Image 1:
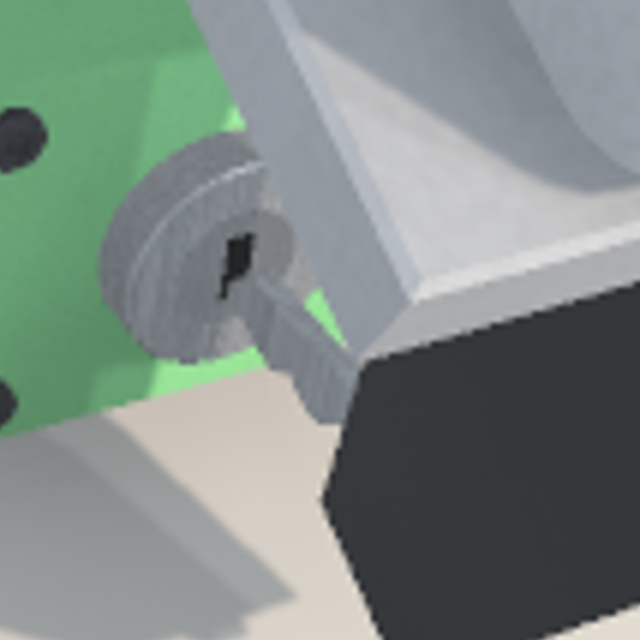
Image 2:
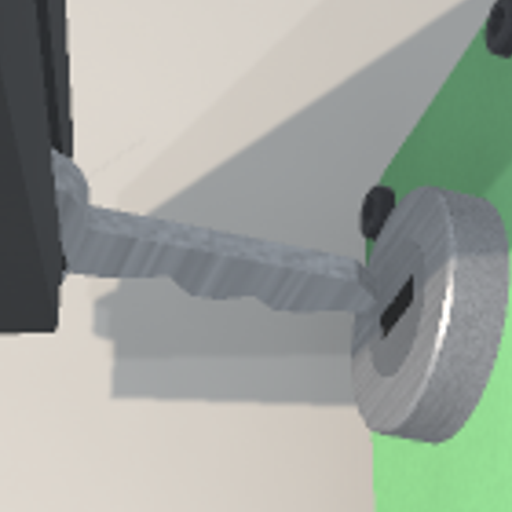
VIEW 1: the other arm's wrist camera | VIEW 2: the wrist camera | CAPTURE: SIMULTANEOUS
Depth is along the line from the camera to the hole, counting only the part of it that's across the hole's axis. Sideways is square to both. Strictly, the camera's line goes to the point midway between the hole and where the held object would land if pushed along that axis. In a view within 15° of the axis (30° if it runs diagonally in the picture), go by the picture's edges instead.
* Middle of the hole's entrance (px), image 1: (236, 267)
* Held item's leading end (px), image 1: (240, 286)
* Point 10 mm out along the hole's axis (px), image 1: (291, 330)
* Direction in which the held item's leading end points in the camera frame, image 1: [-0.47, -0.52, 0.71]
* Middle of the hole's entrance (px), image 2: (397, 308)
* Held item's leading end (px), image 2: (372, 296)
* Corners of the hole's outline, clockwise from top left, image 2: (412, 273), (414, 300), (381, 342), (380, 316)
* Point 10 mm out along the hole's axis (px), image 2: (295, 287)
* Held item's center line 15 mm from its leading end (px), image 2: (216, 266)
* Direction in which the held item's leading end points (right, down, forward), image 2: [0.90, 0.16, 0.41]
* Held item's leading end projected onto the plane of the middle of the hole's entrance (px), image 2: (395, 301)
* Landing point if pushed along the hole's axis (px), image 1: (227, 271)
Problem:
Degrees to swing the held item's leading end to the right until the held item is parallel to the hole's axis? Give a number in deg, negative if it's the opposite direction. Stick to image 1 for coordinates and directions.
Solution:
+1
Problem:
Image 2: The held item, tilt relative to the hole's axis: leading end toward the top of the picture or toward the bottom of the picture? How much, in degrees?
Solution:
Up, 1°
